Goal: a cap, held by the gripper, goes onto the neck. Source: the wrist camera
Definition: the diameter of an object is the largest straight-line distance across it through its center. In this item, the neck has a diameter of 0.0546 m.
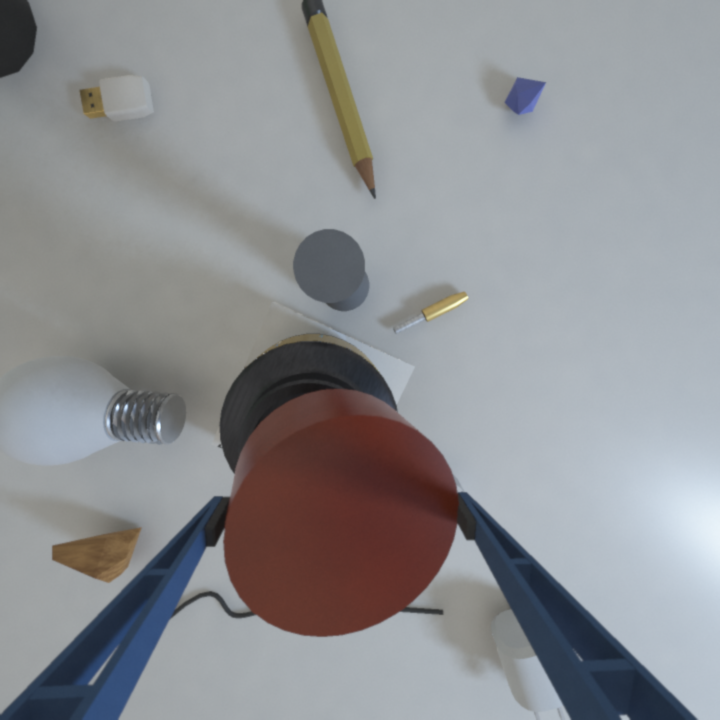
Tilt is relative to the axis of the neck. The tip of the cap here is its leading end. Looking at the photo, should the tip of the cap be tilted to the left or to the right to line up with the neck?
To the right.

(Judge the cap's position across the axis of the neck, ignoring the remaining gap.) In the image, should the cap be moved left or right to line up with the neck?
Left

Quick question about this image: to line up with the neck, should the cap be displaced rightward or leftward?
It should be displaced leftward.
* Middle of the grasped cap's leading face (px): (332, 479)
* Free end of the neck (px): (309, 448)
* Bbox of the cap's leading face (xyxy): [233, 388, 418, 564]
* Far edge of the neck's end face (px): (307, 510)
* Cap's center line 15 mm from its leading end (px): (341, 505)
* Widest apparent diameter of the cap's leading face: 191 px
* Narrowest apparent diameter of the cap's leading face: 168 px
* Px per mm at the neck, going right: 2.6
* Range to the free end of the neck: 14.3 cm
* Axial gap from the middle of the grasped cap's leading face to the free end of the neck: 25 mm
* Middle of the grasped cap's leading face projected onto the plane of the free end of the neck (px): (331, 448)
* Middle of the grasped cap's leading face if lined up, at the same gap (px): (306, 480)
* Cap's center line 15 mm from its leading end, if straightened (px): (333, 506)
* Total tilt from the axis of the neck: 9 degrees
